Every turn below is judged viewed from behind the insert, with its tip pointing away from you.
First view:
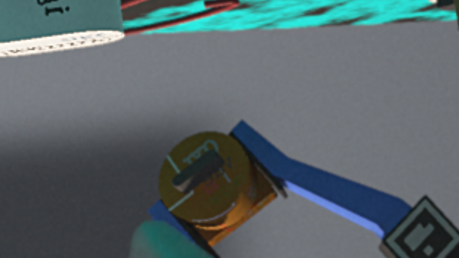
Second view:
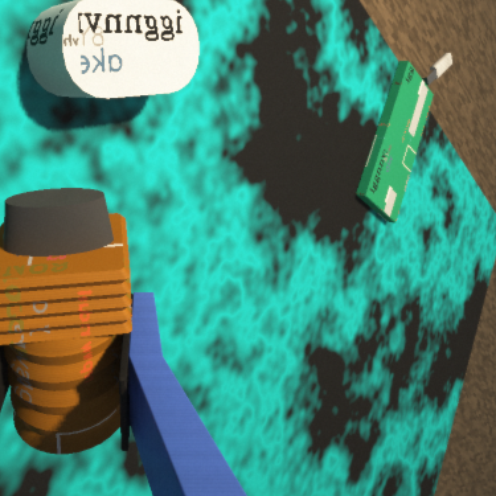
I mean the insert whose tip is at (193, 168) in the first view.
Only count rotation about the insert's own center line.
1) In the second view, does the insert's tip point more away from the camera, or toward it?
away

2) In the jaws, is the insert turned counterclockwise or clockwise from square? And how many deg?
7° counterclockwise

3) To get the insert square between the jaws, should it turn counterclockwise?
no
